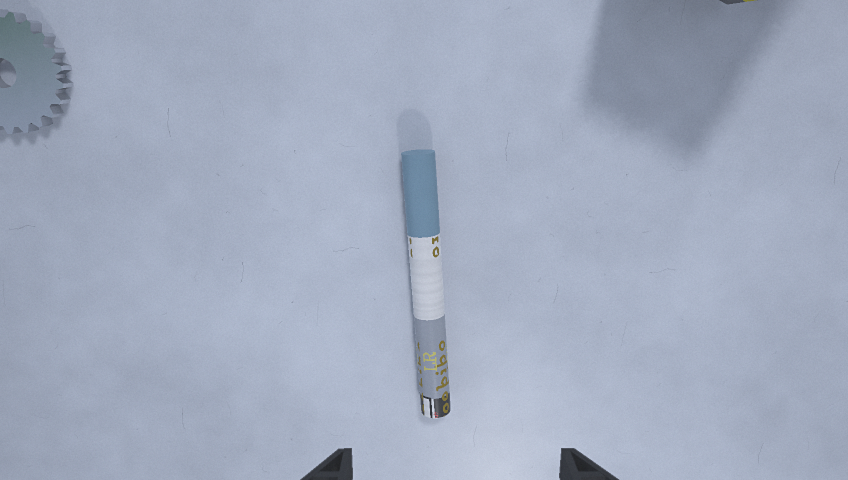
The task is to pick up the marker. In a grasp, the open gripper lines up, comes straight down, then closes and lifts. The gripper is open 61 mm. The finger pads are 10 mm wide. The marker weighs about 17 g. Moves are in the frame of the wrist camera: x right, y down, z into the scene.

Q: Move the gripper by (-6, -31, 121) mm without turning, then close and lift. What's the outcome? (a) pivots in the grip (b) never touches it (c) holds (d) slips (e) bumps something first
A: b
